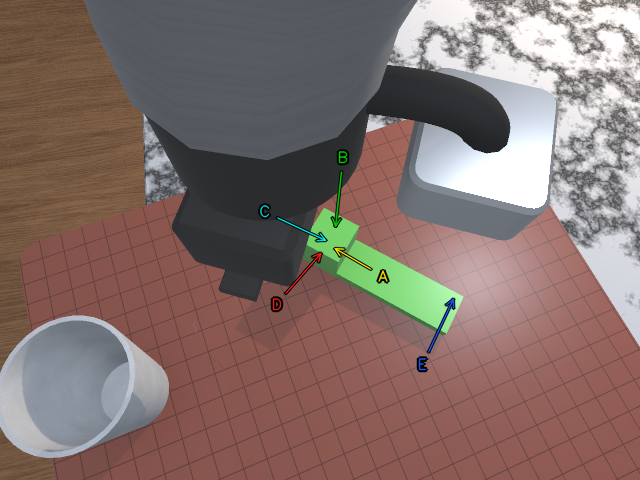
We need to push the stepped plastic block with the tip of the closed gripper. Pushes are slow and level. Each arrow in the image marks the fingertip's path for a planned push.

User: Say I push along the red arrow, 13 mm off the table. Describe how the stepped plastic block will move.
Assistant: It slides, and turns clockwise by about 15° (seen from above).
